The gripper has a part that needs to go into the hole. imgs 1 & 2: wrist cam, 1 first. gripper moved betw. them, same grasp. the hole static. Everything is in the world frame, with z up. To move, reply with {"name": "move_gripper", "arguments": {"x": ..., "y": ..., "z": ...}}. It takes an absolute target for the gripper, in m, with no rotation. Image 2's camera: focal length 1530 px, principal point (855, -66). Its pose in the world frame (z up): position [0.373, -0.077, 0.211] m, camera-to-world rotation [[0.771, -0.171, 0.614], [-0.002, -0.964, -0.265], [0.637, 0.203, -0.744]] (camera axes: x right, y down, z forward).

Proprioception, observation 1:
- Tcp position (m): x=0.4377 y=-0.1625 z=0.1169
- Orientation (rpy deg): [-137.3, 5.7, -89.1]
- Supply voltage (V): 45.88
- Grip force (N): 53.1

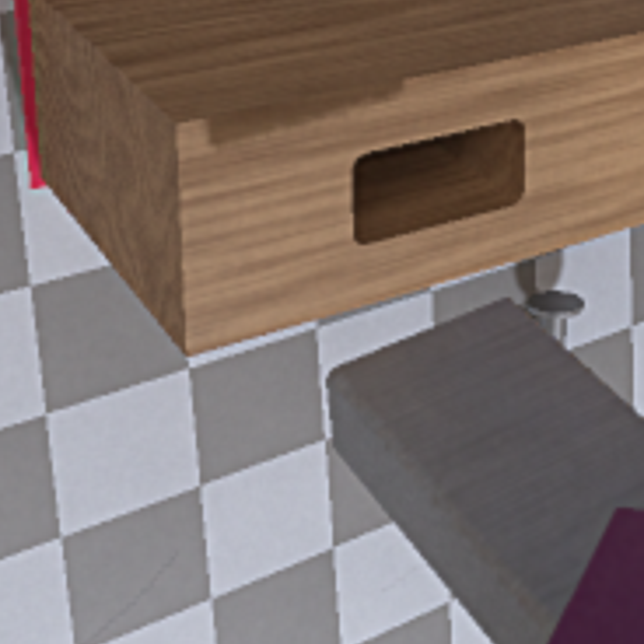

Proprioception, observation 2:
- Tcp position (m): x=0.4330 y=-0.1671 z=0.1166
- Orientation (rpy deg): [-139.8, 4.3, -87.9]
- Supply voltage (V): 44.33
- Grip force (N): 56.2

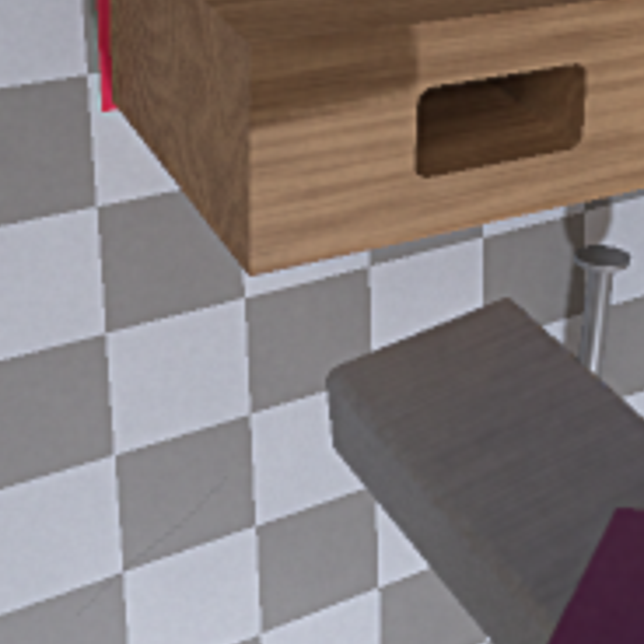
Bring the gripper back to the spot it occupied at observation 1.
{"name": "move_gripper", "arguments": {"x": 0.4377, "y": -0.1625, "z": 0.1169}}
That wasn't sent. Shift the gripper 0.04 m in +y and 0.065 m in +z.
{"name": "move_gripper", "arguments": {"x": 0.4330, "y": -0.1271, "z": 0.1816}}
